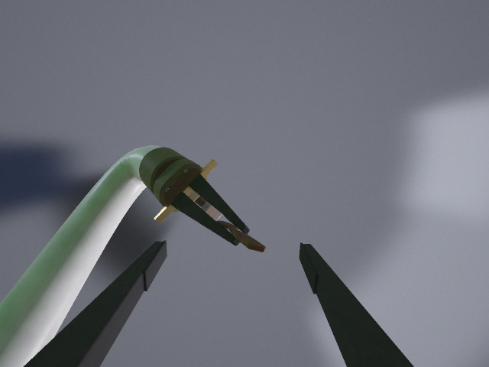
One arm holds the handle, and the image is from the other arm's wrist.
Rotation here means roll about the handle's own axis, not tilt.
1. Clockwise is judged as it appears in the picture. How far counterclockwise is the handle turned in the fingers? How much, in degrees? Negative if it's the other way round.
26.4

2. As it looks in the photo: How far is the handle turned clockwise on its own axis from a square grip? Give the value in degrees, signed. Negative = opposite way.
-26.4
